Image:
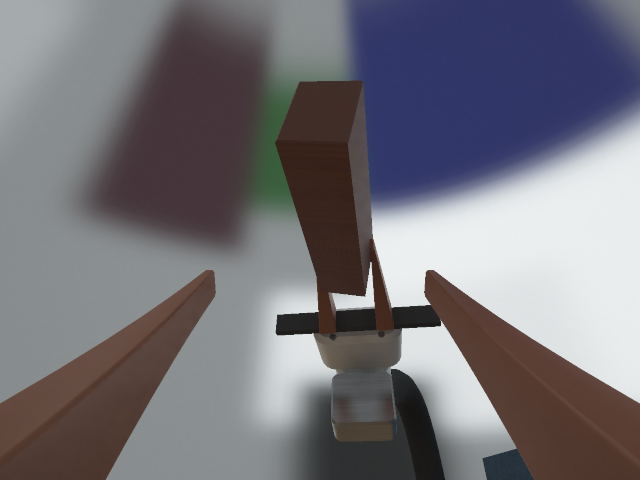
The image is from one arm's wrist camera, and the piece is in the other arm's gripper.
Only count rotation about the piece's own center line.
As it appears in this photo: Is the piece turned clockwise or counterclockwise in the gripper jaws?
Clockwise
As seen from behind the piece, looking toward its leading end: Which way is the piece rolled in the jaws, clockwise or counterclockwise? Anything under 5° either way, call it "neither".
Counterclockwise
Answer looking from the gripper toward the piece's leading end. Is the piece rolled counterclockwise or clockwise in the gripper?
Counterclockwise
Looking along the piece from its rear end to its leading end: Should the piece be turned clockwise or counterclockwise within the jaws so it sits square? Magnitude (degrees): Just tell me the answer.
Clockwise, 12°
